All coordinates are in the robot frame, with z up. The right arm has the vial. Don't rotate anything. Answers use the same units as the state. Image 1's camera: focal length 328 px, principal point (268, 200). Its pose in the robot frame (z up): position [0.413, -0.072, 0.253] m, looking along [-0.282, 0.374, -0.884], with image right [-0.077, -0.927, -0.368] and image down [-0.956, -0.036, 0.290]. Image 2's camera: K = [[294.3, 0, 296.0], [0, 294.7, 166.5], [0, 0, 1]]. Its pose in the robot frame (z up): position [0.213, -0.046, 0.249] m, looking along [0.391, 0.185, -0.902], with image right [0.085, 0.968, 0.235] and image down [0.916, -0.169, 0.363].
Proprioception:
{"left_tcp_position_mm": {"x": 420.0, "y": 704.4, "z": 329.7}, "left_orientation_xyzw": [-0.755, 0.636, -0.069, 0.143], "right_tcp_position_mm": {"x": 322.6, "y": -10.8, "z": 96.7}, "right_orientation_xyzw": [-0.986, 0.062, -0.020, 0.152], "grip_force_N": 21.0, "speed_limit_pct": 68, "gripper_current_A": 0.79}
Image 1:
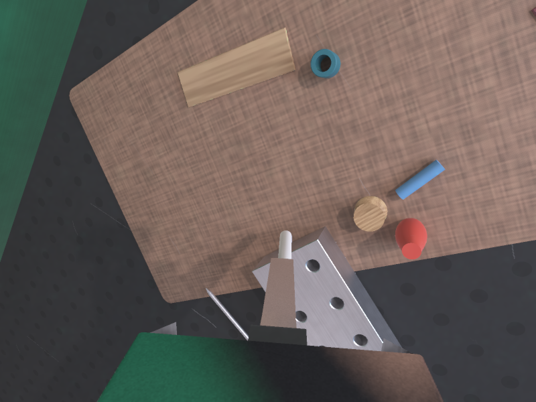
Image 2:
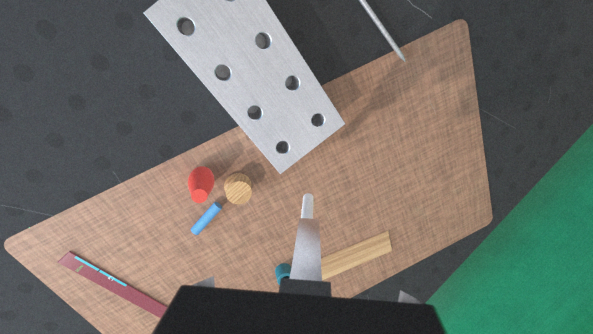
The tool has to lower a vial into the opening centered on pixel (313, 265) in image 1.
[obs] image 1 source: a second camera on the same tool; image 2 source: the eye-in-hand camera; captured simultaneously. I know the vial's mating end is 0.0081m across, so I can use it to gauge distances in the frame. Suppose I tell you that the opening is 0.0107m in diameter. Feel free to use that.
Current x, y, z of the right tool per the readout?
{"x": 322.6, "y": -10.8, "z": 96.7}
